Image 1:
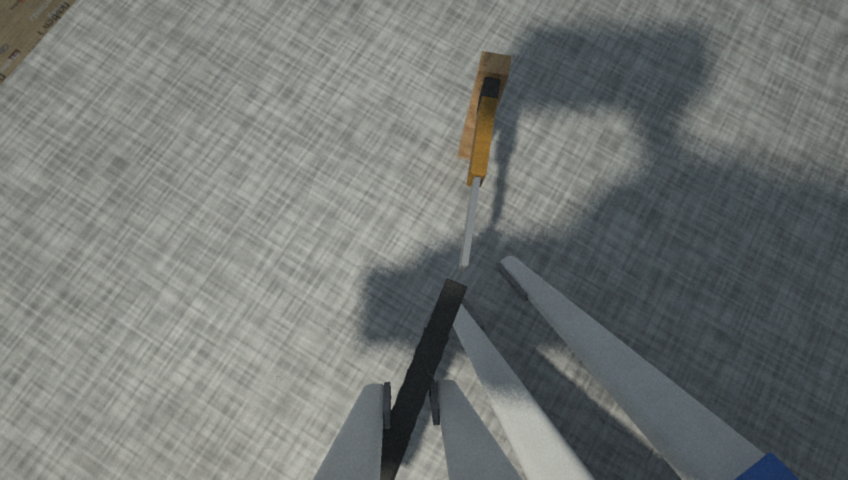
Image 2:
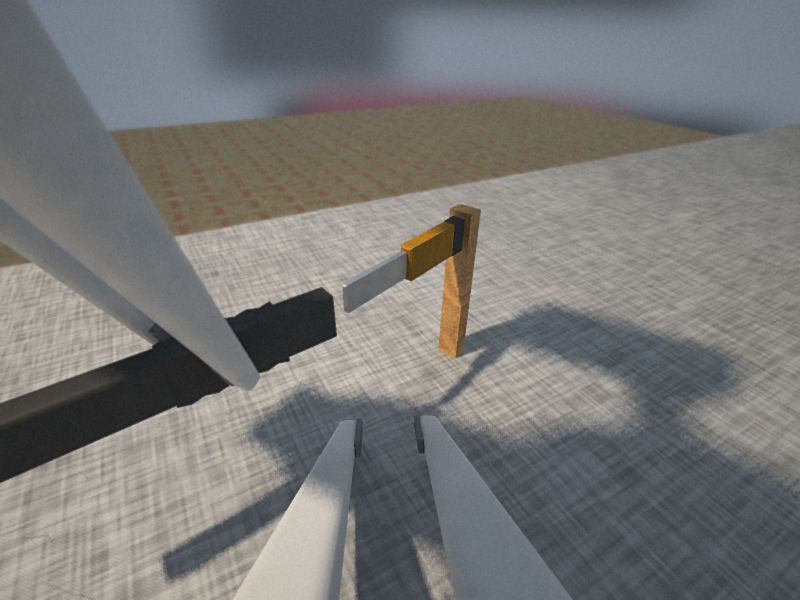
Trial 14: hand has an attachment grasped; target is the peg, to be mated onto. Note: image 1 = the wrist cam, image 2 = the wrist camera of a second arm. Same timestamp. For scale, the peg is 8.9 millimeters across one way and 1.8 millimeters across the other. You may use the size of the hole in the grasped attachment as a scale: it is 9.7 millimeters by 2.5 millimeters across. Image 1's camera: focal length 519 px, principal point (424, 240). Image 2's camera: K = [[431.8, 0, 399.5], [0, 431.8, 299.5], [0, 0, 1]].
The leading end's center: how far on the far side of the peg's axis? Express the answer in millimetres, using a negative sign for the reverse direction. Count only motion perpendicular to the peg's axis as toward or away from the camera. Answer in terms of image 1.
2
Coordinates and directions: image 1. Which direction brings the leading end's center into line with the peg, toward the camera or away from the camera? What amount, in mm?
Toward, 2 mm
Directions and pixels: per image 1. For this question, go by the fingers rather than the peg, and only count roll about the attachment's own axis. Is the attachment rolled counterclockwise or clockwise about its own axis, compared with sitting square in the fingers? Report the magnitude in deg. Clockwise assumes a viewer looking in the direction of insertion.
0°
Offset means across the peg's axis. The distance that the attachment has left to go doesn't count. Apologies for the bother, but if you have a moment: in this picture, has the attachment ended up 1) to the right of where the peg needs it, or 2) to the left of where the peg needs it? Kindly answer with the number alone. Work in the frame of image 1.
2
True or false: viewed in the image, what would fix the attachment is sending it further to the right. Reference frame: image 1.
True
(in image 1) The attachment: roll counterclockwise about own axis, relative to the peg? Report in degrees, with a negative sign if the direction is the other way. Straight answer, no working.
0
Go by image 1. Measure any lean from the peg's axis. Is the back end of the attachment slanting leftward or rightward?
It slants leftward.
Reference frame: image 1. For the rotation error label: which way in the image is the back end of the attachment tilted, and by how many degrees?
Left, 13°
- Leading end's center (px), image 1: (455, 285)
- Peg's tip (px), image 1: (462, 269)
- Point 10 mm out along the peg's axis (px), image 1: (457, 305)
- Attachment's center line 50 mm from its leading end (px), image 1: (384, 463)
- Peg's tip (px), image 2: (344, 299)
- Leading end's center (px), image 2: (329, 311)
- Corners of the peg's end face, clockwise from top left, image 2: (342, 286), (344, 287), (346, 312), (344, 311)
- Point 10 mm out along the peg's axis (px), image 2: (316, 315)
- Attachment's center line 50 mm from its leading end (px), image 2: (120, 395)
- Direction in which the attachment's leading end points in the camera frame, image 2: [0.79, -0.33, 0.51]
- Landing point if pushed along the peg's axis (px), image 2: (341, 304)
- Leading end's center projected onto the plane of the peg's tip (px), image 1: (457, 270)
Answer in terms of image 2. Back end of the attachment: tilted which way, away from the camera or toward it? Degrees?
Away from the camera, 10°
